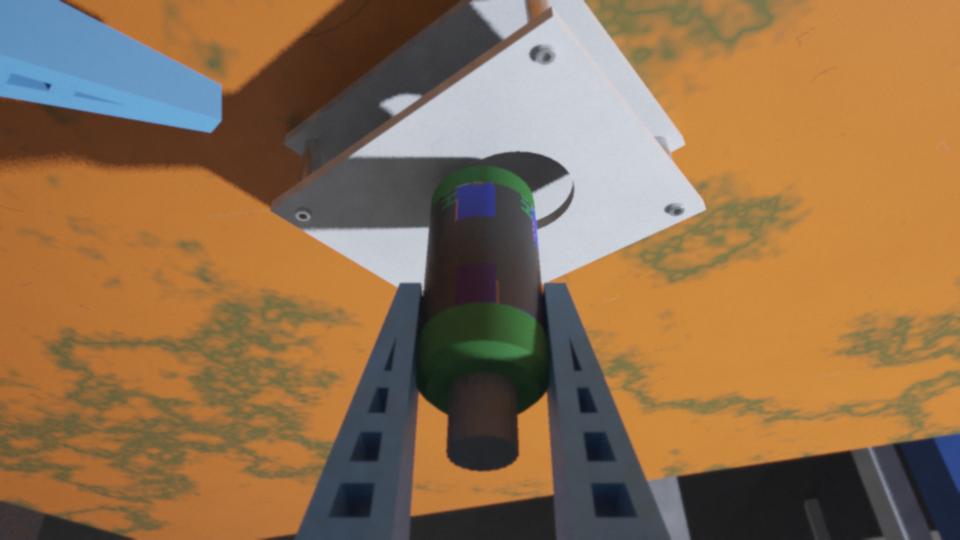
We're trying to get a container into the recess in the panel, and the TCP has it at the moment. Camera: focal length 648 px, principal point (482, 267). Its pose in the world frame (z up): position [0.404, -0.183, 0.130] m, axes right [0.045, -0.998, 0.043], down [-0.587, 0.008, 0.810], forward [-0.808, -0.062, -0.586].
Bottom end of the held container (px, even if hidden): (482, 202)

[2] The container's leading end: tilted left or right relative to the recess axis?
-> Right

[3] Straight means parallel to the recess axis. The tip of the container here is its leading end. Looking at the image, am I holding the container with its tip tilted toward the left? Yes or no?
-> No

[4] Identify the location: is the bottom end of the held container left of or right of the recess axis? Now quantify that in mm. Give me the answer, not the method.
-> Left, 7 mm

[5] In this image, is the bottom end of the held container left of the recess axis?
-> Yes
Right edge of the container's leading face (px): (525, 199)

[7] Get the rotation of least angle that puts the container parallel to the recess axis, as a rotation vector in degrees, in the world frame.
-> [3, -9, 0]
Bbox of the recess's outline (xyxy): [451, 151, 574, 234]
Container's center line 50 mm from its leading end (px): (482, 381)
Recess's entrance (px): (513, 196)
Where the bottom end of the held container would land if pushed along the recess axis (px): (482, 192)

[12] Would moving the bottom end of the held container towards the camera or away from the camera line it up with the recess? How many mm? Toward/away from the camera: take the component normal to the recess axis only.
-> Away, 2 mm

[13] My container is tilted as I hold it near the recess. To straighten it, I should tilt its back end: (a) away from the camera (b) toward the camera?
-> a
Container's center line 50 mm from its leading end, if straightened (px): (494, 402)

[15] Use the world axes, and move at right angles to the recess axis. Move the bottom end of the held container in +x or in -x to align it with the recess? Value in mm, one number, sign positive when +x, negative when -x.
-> -1
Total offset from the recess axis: 7 mm
